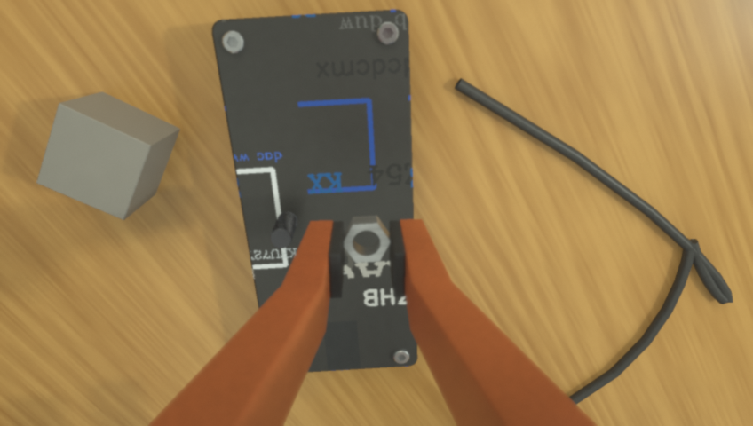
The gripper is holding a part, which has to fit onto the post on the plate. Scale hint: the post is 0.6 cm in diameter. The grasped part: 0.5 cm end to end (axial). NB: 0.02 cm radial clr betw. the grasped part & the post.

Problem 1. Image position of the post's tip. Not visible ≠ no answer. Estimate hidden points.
x=280, y=239
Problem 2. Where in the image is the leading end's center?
x=366, y=234
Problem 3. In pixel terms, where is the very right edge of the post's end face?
x=291, y=241
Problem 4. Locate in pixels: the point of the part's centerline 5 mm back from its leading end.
x=366, y=243
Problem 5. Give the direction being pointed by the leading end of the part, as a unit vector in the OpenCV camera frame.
[-0.03, -0.36, 0.93]
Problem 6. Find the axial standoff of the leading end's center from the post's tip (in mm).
13 mm
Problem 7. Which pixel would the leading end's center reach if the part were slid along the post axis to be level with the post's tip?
x=365, y=214
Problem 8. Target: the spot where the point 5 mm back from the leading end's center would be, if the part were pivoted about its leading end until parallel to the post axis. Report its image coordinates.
x=366, y=243
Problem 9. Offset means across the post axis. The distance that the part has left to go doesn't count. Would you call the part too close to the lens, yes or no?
Yes
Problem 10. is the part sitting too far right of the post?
yes
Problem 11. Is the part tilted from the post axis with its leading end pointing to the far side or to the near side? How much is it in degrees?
far side, 1°
